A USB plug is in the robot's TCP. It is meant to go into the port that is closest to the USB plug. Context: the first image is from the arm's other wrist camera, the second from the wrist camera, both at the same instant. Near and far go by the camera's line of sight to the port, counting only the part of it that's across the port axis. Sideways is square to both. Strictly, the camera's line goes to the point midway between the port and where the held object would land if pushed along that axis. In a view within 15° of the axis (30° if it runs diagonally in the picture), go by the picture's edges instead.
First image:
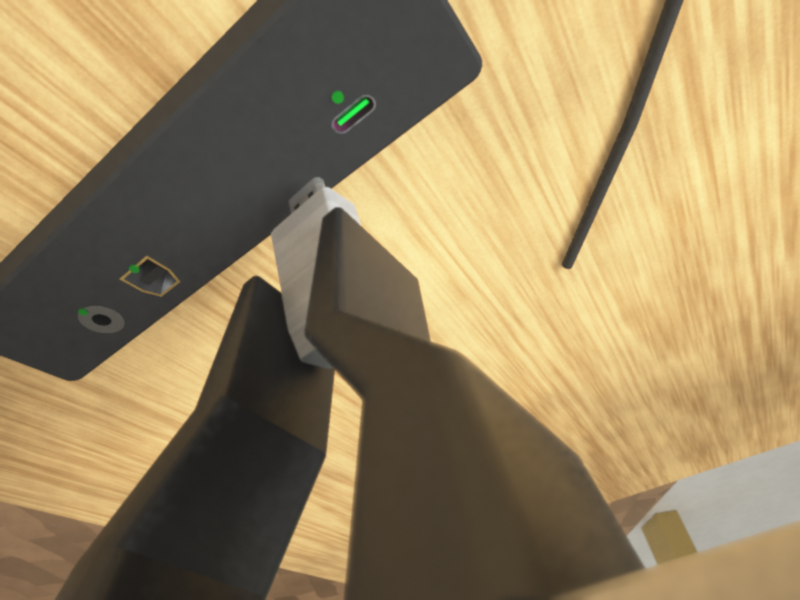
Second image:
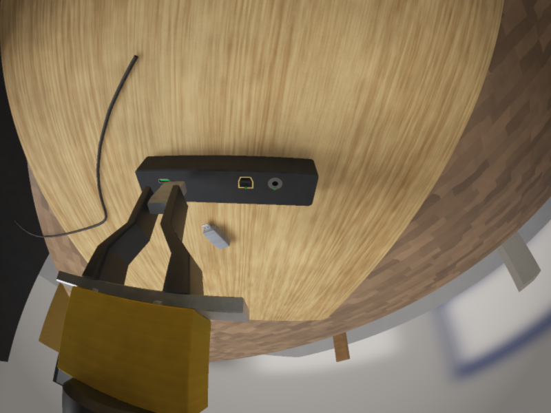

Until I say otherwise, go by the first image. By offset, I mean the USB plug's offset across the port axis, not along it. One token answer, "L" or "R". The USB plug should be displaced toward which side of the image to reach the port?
R
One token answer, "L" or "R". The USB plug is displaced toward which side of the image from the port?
L
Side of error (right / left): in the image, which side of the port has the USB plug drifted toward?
Left
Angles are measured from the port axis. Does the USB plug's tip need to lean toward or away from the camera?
It needs to lean away from the camera.
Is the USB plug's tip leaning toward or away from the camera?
It's leaning toward the camera.
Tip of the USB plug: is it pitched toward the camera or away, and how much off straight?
Toward, 9.1°
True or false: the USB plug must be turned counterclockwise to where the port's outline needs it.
False
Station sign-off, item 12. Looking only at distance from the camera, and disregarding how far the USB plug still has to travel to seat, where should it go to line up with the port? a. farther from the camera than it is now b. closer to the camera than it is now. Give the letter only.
b
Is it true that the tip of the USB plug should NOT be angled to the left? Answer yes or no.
yes
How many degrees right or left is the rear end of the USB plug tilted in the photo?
8.7° right.
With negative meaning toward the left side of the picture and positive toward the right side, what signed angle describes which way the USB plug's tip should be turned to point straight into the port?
+8.7°
